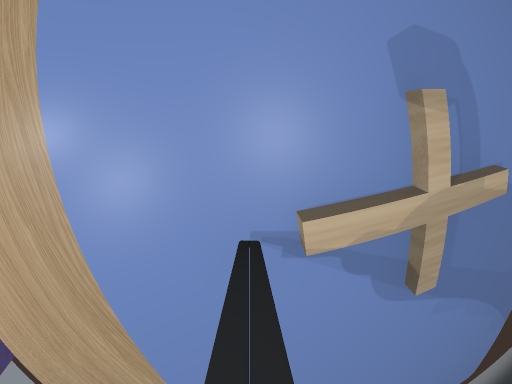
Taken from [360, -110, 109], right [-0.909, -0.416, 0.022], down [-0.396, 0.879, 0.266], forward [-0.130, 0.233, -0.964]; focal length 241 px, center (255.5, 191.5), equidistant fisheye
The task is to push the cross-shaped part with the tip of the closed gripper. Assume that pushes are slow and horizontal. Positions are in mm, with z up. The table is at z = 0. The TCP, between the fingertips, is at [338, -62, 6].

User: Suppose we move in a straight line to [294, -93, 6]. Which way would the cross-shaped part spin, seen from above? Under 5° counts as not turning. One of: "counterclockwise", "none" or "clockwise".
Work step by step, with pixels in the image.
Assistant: The push goes from [249, 243] to [357, 220].
In the image, it goes mostly right.
The center of mass is at [431, 201].
The push's line passes through the center of mass.
Pushing right, through the center of mass, slides it with almost no turn.
Answer: none
